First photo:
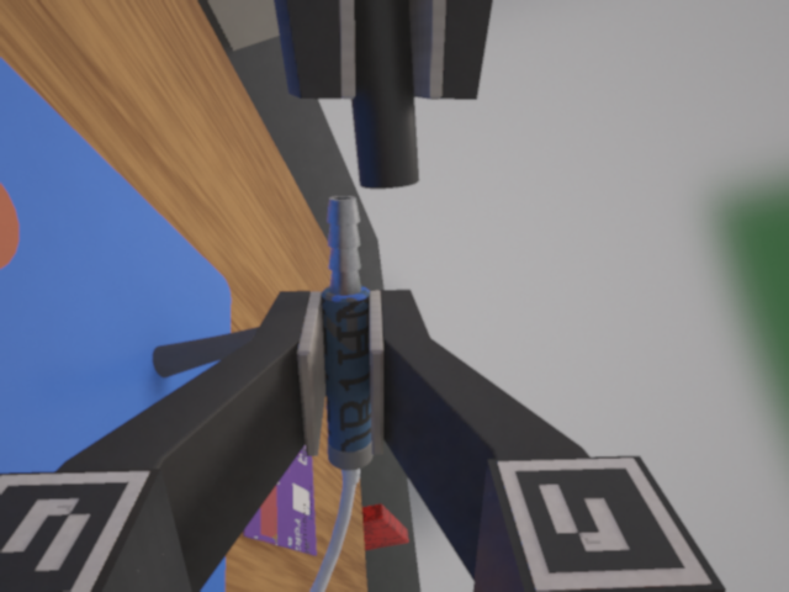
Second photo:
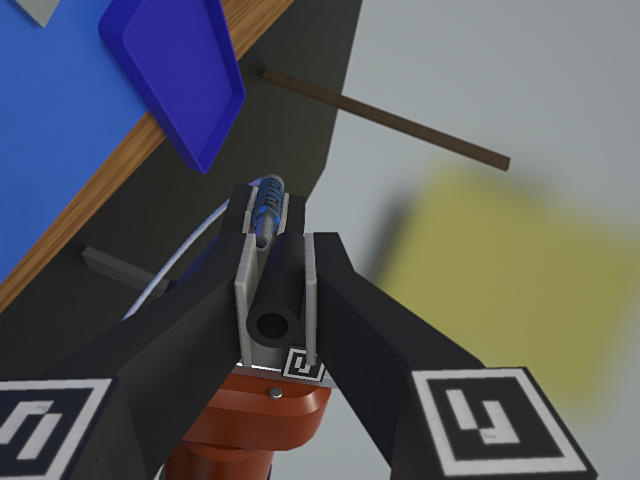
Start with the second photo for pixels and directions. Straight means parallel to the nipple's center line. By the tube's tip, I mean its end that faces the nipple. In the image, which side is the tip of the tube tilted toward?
Right

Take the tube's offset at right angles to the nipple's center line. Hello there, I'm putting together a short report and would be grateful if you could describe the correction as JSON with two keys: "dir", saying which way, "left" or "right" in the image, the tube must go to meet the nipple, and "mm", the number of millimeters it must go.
{"dir": "left", "mm": 8.6}

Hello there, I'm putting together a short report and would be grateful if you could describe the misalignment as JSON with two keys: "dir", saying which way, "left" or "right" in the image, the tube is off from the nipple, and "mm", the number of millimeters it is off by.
{"dir": "right", "mm": 8.6}

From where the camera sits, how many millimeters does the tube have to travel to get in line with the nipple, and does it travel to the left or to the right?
8.6 mm, to the left
